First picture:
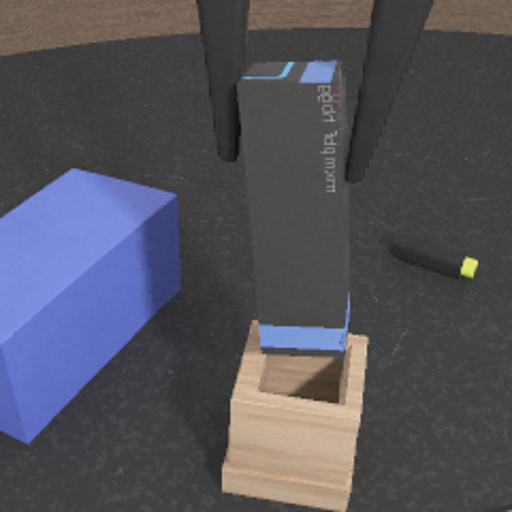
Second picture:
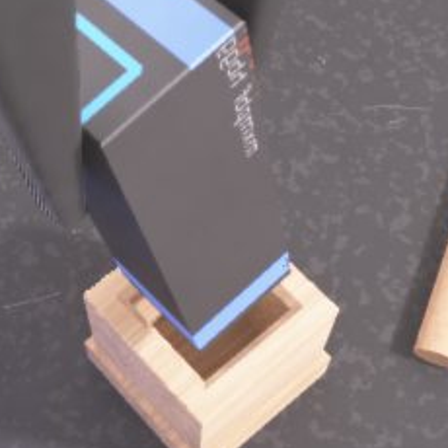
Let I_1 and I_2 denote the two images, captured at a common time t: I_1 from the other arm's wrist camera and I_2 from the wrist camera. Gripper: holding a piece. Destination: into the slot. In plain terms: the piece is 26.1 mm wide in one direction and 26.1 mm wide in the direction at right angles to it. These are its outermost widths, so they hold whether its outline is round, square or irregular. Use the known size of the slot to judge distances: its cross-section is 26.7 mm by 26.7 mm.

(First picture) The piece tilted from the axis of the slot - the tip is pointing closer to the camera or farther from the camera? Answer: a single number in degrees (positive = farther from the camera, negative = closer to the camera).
-7

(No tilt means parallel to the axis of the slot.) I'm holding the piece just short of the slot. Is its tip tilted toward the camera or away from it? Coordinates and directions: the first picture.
Toward the camera.

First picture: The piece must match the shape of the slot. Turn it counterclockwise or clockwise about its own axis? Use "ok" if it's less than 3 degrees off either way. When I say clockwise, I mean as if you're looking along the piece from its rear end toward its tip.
ok

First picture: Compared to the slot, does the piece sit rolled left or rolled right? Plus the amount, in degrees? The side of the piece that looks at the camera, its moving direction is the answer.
0 degrees
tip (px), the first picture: (307, 334)
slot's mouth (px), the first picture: (303, 366)
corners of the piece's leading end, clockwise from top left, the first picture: (273, 312), (350, 315), (344, 359), (261, 355)
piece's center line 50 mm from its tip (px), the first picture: (300, 190)
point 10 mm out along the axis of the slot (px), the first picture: (306, 343)
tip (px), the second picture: (205, 274)
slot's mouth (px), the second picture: (208, 301)
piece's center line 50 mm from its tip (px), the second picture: (161, 160)
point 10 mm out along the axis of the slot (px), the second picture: (209, 284)
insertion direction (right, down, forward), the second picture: [0.10, 0.41, 0.91]
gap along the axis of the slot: 12.8 mm
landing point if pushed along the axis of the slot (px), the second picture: (204, 297)
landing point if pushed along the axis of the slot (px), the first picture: (303, 363)
